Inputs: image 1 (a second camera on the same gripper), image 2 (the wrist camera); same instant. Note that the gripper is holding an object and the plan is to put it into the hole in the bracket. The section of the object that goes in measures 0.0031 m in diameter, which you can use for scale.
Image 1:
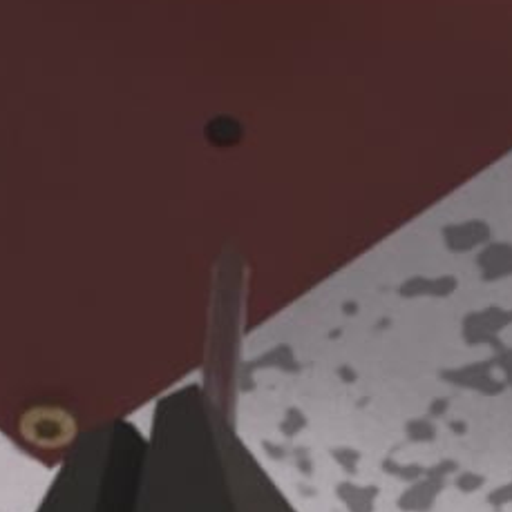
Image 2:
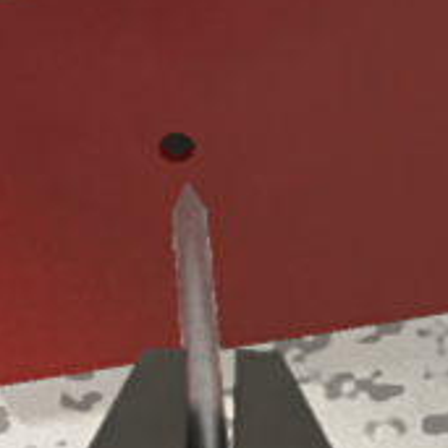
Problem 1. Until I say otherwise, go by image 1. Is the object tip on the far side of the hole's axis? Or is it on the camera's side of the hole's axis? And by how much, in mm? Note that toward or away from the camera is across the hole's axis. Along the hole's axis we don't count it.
far side, 3.8 mm

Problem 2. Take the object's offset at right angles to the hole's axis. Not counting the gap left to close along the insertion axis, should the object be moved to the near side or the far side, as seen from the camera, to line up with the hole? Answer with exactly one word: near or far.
near

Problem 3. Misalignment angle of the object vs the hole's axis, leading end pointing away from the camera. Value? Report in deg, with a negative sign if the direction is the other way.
-1

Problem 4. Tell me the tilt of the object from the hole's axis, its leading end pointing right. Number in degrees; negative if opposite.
2

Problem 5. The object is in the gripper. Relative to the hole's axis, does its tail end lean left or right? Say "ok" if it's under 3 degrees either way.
ok

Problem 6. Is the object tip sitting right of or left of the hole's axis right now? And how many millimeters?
right, 1.1 mm
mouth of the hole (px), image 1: [223, 131]
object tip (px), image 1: [233, 238]
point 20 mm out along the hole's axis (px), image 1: [220, 255]
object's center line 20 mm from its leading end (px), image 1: [221, 384]
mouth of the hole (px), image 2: [176, 147]
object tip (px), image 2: [187, 185]
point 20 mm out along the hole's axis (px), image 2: [175, 268]
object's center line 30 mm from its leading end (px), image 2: [204, 399]
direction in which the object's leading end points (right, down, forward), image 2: [-0.04, -0.64, 0.77]
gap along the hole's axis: 12.2 mm
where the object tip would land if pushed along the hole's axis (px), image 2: [187, 115]
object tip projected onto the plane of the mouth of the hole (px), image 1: [234, 165]

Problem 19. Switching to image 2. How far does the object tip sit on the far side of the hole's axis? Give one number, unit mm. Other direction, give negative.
-3.8

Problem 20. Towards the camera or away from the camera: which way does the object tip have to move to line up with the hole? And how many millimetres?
away, 3.8 mm
